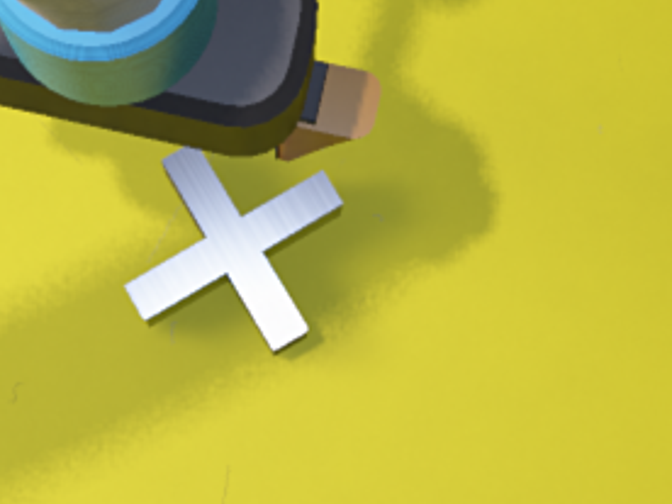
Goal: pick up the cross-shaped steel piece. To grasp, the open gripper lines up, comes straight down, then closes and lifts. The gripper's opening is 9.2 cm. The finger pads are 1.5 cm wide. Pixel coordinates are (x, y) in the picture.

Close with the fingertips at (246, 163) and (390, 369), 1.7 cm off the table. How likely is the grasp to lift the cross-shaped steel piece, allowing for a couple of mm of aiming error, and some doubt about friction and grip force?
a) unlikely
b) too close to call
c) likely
c
